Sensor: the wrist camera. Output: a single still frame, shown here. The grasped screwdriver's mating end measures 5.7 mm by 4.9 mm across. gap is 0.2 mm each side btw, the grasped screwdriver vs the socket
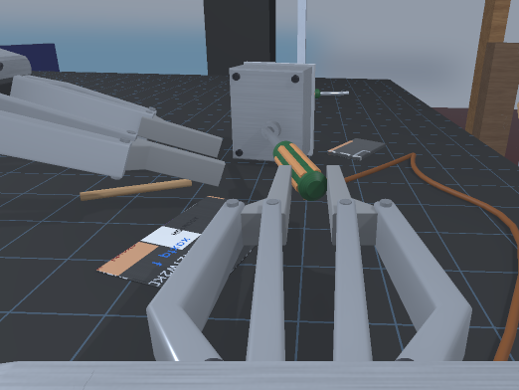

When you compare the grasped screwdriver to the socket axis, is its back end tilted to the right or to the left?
right
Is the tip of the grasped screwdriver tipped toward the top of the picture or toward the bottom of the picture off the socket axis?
up
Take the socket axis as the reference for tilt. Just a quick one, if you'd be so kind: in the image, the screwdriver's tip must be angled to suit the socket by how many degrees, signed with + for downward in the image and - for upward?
+2°
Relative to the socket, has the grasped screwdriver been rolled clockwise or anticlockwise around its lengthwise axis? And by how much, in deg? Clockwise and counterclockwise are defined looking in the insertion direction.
Unclear from this view: somewhere between 25° clockwise and 6° anticlockwise. A closer look or another angle would help.
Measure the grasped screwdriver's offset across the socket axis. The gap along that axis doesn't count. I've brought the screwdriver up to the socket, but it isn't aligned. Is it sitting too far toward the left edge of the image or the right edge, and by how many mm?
The left edge, 1.5 mm
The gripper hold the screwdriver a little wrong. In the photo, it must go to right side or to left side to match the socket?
Right side
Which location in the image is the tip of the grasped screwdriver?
(266, 130)
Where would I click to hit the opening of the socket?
(270, 131)
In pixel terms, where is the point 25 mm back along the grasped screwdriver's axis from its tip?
(274, 140)
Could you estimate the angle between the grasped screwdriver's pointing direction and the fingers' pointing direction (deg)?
18
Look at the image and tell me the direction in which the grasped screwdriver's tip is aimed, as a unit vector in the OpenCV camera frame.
[-0.31, -0.34, 0.89]
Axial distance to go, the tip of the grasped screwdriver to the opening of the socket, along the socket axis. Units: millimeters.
3.7 mm
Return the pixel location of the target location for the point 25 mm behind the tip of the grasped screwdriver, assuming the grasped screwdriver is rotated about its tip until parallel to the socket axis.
(256, 139)
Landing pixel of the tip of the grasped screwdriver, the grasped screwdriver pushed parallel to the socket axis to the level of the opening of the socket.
(268, 129)
